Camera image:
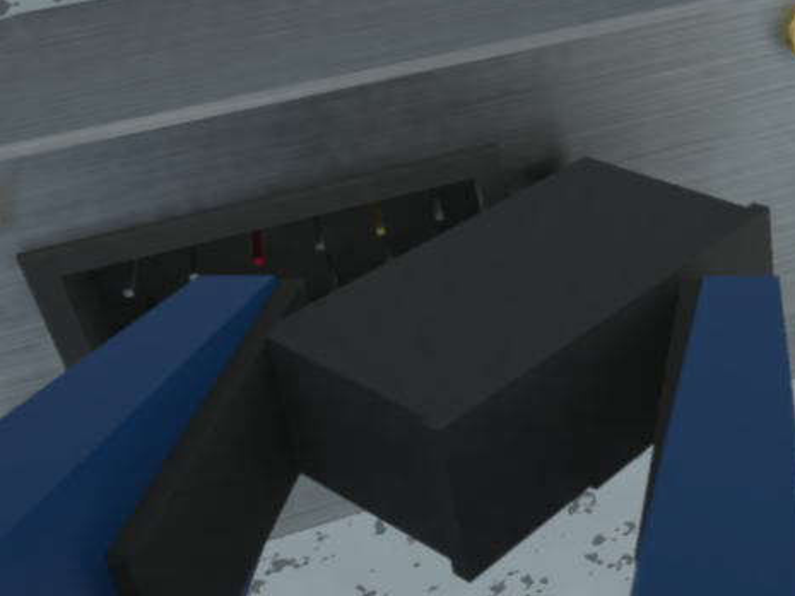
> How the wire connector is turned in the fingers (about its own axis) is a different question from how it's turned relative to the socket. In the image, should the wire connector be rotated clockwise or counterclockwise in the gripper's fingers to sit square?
clockwise
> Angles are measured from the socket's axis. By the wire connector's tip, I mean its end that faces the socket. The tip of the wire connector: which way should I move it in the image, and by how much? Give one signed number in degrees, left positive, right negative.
-33°
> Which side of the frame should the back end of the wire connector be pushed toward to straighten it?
Left
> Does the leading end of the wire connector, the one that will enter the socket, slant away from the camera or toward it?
away
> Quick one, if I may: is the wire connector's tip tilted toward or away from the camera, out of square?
Away
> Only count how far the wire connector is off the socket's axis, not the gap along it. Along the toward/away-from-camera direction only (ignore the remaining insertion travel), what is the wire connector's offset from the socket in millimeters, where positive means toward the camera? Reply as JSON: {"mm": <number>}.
{"mm": 2.3}
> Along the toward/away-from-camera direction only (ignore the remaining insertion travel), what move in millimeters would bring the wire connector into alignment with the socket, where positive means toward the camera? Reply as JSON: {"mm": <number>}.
{"mm": -2.3}
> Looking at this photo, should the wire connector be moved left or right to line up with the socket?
It should be moved left.
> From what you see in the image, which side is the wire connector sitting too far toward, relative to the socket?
The right
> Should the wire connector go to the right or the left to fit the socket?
It should go to the left.
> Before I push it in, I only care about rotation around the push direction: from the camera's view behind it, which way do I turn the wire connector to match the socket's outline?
Counterclockwise
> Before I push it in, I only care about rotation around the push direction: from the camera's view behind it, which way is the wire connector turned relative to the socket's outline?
Clockwise
